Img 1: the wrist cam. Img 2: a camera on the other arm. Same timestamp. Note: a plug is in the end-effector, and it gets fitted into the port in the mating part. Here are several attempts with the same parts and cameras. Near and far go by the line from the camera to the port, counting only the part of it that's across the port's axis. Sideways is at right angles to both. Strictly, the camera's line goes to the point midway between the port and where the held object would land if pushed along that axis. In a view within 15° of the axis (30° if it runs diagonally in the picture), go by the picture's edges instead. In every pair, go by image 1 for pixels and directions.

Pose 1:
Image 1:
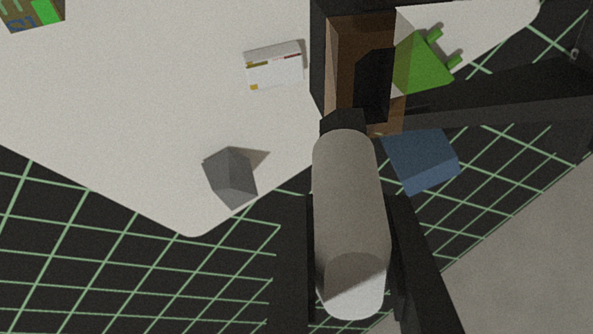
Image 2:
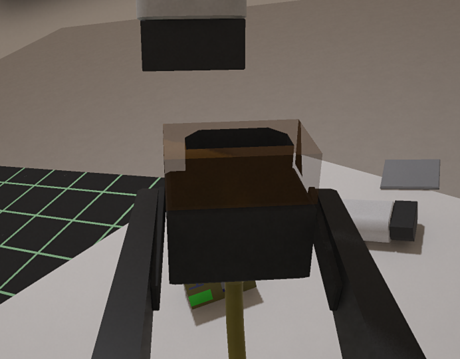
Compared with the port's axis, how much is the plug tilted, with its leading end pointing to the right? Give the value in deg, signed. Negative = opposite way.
11
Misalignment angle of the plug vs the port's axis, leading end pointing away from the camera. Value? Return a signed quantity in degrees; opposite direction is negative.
7
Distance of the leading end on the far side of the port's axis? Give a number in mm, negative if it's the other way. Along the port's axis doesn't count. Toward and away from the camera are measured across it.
1.9
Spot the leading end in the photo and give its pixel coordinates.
(339, 145)
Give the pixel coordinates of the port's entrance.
(372, 88)
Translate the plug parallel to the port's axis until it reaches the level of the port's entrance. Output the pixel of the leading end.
(327, 121)

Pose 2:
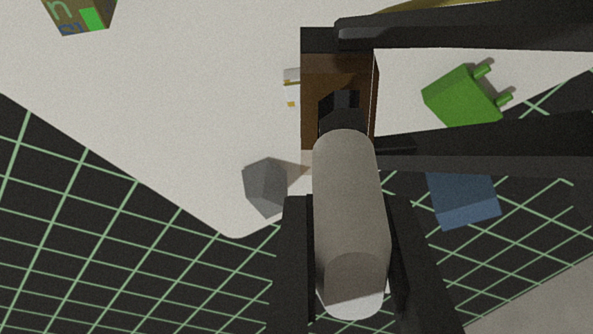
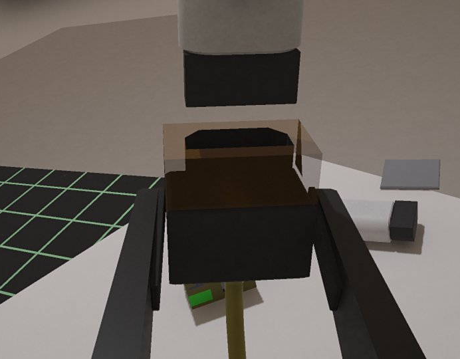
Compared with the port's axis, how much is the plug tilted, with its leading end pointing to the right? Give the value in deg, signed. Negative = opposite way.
0
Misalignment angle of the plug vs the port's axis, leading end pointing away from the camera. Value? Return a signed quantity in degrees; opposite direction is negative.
0
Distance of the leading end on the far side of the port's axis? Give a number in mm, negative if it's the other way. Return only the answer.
0.0
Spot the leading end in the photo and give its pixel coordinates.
(339, 145)
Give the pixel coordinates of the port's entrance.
(337, 127)
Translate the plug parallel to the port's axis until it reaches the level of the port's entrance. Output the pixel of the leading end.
(337, 127)

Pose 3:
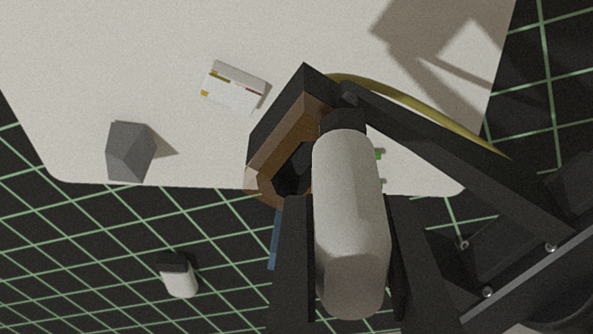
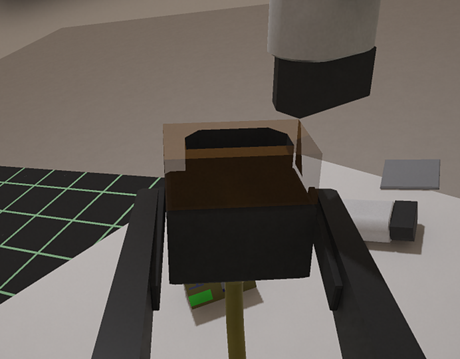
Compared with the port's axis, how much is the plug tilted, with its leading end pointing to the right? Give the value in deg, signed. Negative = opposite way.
0
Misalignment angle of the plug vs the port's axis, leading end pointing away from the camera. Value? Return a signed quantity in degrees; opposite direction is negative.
0
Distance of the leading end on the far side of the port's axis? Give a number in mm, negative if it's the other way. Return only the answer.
-13.6
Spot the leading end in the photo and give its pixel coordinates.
(339, 145)
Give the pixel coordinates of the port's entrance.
(301, 170)
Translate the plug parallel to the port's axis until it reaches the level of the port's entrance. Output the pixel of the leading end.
(337, 129)

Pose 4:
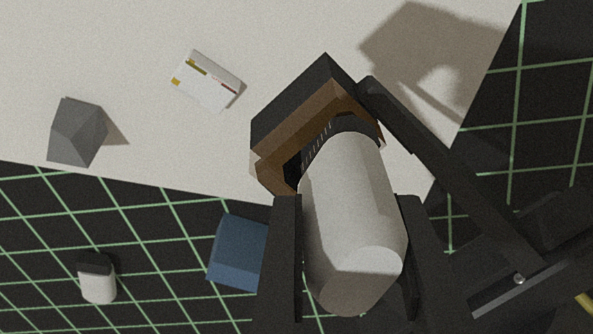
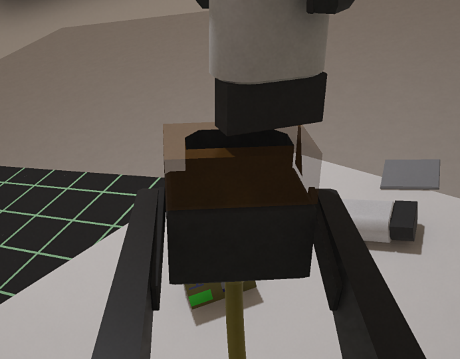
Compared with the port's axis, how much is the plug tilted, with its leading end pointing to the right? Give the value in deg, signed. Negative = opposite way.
0
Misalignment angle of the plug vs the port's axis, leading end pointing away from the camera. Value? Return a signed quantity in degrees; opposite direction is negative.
0
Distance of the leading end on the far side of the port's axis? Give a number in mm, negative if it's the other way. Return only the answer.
-4.3
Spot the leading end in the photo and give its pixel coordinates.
(333, 150)
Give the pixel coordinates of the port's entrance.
(317, 159)
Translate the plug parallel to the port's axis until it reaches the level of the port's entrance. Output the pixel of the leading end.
(331, 143)

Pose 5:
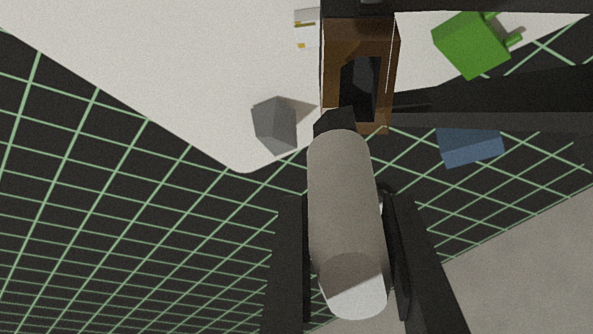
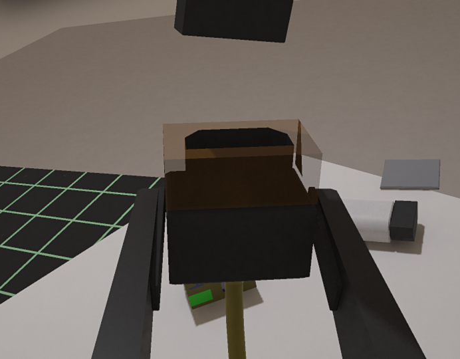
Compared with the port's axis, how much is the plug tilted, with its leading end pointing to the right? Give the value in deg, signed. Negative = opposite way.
-1
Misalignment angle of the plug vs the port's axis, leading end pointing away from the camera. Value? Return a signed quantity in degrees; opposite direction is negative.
8
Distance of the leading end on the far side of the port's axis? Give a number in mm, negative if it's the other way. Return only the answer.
1.0
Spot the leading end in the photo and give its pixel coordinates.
(339, 145)
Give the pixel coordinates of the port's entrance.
(358, 91)
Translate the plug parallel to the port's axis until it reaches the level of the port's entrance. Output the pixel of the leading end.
(335, 96)
